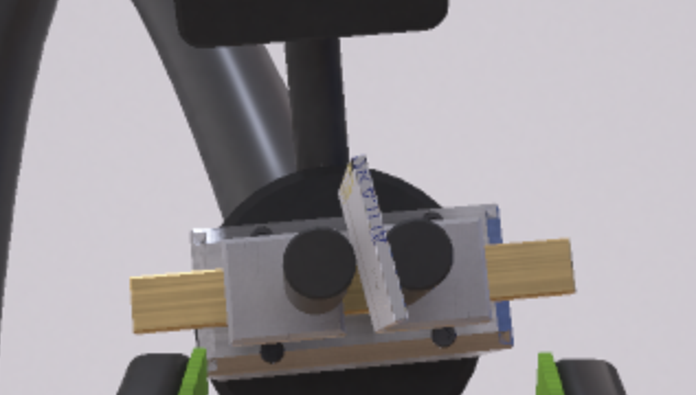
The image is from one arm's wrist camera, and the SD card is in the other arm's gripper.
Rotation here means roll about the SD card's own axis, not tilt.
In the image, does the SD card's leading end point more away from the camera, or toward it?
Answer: toward
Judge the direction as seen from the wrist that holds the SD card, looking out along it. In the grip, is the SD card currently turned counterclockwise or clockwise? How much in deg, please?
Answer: 9 degrees clockwise
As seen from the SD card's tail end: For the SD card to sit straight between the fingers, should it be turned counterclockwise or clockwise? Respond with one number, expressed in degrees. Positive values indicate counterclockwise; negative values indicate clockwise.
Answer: 9
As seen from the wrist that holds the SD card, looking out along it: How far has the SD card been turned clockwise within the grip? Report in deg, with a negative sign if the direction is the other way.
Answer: 9
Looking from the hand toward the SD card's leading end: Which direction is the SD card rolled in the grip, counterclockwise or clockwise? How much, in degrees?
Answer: 9 degrees clockwise
